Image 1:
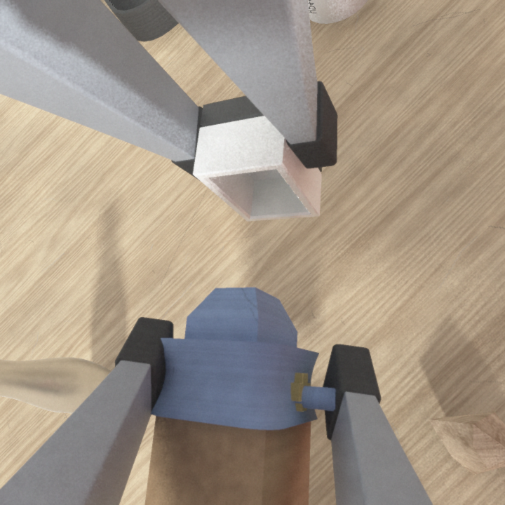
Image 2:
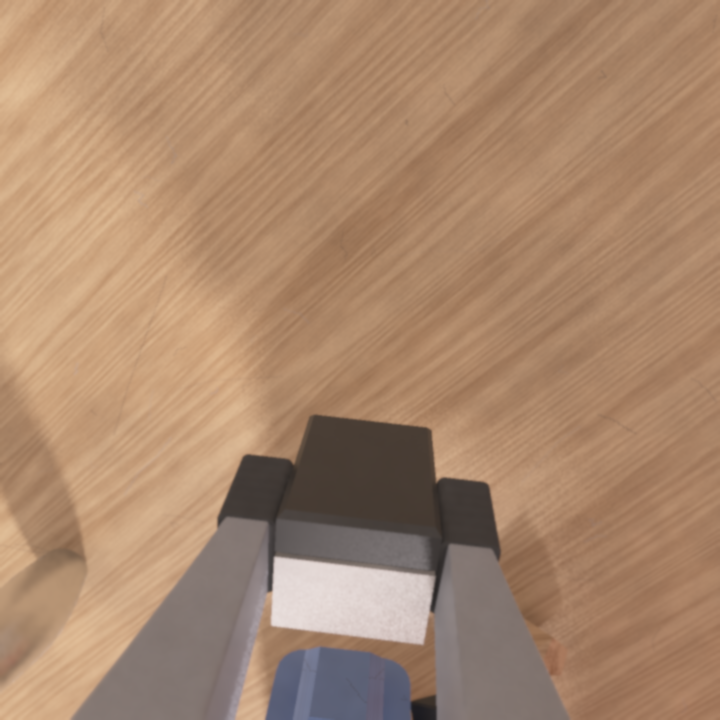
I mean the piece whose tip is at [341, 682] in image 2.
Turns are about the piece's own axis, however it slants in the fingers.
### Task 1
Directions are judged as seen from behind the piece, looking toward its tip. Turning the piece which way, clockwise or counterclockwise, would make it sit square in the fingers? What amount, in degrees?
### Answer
24.7° clockwise
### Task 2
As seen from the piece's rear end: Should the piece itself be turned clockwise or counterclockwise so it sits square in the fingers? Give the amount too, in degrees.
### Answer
24.7° clockwise
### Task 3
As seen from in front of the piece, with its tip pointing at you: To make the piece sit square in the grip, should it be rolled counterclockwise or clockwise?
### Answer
Counterclockwise
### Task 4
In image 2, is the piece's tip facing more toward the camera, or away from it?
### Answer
Toward
